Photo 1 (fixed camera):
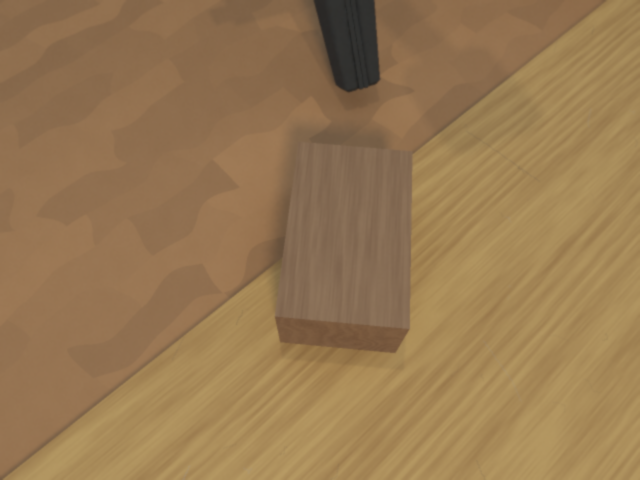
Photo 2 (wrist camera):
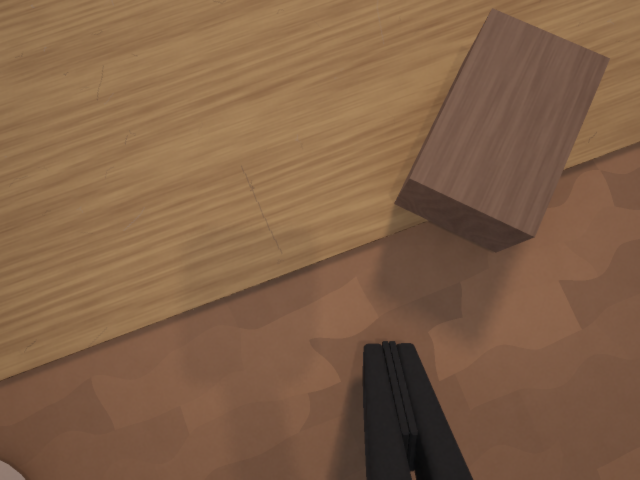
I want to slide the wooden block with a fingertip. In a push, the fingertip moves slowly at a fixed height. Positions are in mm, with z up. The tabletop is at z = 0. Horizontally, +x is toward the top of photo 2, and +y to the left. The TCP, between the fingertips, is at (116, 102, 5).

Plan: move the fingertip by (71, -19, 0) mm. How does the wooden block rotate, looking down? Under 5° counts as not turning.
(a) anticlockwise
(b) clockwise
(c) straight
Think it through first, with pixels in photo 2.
The push goes from (387, 357) to (436, 154).
In photo 2, it goes mostly up.
The center of mass is at (494, 136). Projected to the push's height, it's at (484, 147).
The push's line passes left of the center of mass.
Pushing up, left of the center of mass, turns it clockwise.
Answer: b
